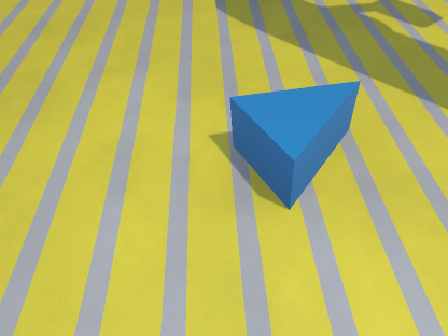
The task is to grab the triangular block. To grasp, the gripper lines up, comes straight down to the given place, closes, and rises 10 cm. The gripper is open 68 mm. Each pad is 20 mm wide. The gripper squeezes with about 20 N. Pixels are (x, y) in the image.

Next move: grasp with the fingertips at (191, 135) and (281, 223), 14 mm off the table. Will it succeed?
No.
